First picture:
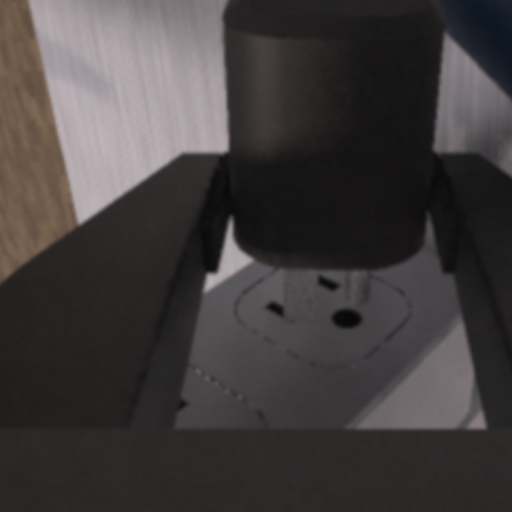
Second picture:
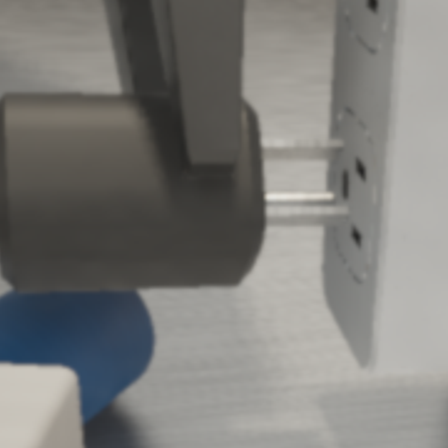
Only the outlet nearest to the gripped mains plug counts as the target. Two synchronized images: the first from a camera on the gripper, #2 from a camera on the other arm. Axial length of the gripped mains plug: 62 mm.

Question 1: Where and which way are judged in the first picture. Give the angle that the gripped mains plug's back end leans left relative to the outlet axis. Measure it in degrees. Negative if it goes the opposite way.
-1
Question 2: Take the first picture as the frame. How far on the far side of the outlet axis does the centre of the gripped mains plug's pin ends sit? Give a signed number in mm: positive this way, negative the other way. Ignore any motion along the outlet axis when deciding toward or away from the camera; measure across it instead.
-0.7
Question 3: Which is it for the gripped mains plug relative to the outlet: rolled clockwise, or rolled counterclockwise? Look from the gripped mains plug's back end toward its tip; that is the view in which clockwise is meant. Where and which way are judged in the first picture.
Counterclockwise
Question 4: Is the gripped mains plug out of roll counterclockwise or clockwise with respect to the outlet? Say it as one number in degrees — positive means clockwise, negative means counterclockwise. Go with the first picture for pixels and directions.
-39
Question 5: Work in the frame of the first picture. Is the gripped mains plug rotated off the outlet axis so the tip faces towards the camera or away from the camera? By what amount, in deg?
0°
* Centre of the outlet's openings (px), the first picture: (323, 306)
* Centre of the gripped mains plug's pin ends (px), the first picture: (327, 299)
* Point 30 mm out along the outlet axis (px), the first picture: (323, 174)
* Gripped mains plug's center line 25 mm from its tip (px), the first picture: (330, 189)
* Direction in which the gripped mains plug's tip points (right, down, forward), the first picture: [-0.02, 0.88, 0.47]
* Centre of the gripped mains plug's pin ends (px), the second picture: (339, 192)
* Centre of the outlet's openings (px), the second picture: (352, 194)
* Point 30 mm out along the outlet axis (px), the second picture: (190, 195)
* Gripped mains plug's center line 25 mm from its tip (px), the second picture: (204, 193)
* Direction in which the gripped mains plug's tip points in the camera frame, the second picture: [0.97, -0.05, 0.23]
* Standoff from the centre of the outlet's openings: 2.3 mm
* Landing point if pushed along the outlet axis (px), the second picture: (351, 192)
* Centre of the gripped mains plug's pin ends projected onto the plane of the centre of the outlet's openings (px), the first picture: (327, 308)
